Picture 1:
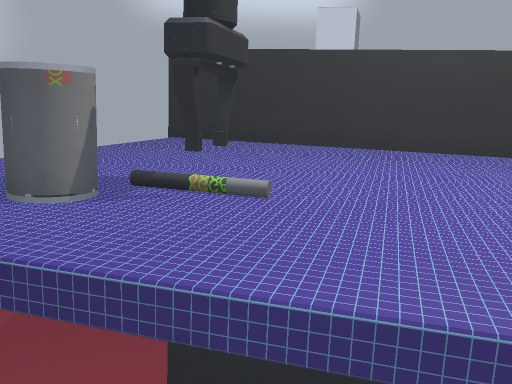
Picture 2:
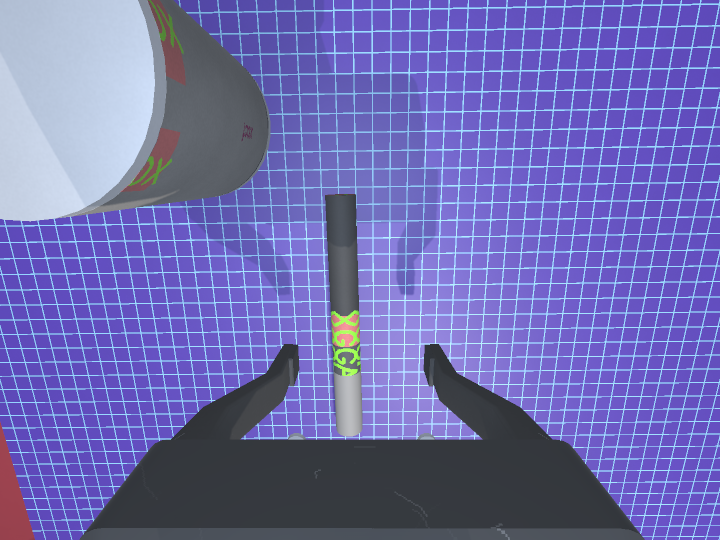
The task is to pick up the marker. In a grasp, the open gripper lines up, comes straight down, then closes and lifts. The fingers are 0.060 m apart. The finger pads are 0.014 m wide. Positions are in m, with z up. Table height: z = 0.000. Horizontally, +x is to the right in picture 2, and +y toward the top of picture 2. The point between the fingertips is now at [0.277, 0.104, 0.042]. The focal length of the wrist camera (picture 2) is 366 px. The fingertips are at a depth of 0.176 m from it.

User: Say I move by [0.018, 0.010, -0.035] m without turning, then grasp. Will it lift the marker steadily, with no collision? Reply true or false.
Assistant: false
